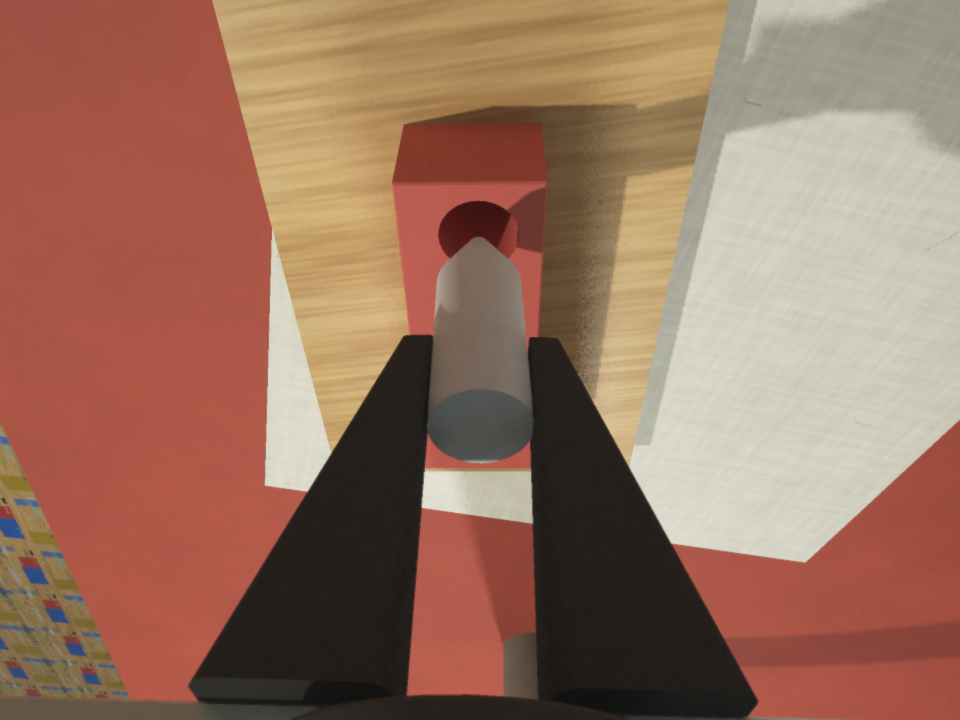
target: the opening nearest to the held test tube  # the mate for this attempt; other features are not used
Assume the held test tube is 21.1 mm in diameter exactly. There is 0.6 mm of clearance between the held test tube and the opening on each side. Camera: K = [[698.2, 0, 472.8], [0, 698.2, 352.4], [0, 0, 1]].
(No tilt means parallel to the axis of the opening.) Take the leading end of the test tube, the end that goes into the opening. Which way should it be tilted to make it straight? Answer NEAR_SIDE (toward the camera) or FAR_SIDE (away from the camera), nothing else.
NEAR_SIDE
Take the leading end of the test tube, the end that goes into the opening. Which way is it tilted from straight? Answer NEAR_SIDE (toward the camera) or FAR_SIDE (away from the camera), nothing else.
FAR_SIDE
